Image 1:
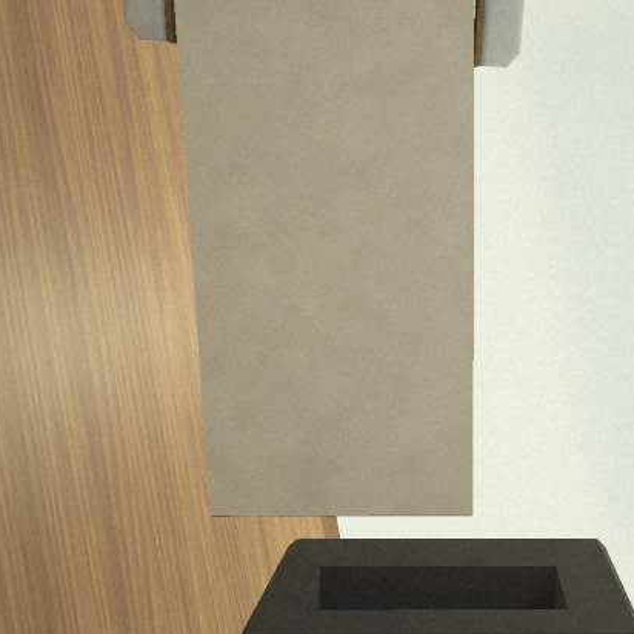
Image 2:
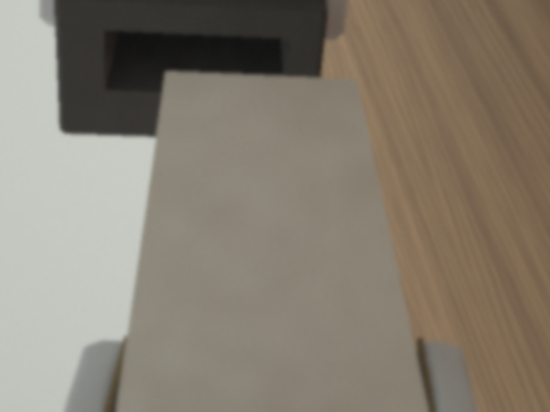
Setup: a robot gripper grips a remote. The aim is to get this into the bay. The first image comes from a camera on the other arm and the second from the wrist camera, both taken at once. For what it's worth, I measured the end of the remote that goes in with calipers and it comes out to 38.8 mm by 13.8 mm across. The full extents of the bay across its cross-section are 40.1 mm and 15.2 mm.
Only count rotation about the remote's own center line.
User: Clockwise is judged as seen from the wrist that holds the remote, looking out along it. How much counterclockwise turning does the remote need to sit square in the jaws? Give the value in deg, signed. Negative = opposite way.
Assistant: 4.3
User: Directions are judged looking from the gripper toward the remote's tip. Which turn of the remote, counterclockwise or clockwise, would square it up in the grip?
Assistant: Counterclockwise
